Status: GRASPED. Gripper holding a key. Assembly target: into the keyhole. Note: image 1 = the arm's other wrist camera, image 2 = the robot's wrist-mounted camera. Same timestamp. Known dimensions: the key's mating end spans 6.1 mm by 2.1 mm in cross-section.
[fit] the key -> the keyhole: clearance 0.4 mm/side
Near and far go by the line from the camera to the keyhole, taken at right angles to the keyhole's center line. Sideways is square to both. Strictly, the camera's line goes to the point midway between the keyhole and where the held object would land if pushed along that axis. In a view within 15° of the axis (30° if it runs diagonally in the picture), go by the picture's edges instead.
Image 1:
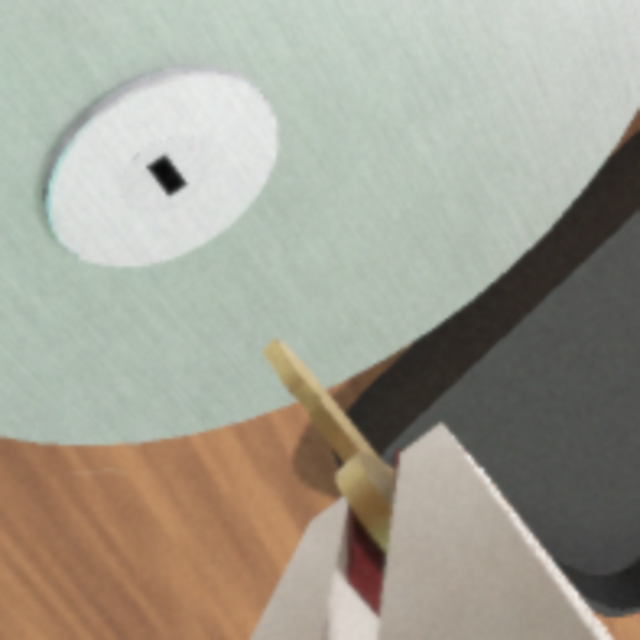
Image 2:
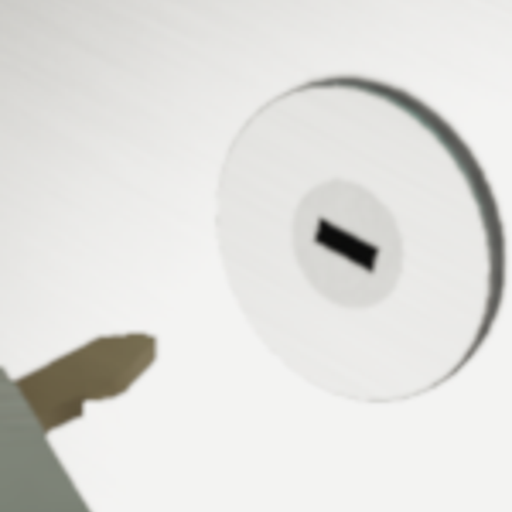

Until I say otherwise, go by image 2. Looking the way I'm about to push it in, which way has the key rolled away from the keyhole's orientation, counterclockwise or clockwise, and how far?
Counterclockwise, 11°.
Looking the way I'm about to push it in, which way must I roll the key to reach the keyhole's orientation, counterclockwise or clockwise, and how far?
Clockwise, 11°.
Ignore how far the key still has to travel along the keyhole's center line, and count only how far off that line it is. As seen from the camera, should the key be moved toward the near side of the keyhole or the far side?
far
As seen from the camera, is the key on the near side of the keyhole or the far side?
near
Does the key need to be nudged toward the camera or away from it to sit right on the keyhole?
Away from it
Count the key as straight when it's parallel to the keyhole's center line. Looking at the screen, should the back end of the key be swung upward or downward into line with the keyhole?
upward
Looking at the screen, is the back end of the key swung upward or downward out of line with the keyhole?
downward
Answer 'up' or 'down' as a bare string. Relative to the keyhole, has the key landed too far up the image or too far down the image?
down
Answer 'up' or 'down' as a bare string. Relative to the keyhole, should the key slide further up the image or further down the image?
up
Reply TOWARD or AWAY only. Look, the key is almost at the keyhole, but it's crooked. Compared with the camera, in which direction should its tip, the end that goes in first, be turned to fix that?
AWAY
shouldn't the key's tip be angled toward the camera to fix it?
no
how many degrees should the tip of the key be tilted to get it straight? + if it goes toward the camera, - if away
-3°
